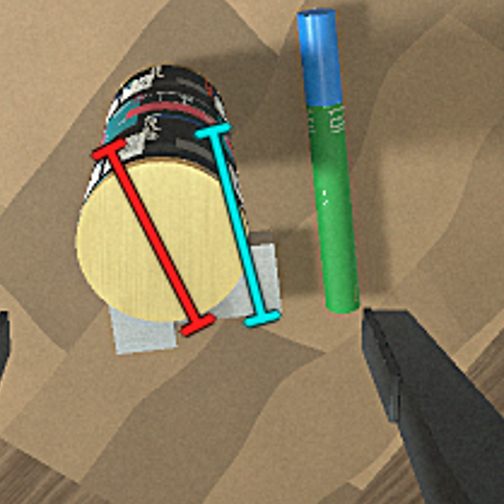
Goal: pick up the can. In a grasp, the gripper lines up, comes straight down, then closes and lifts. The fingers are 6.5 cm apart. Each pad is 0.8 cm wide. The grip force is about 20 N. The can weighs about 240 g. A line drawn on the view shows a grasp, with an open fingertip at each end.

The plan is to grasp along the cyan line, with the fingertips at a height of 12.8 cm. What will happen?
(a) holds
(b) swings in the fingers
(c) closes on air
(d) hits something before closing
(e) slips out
e
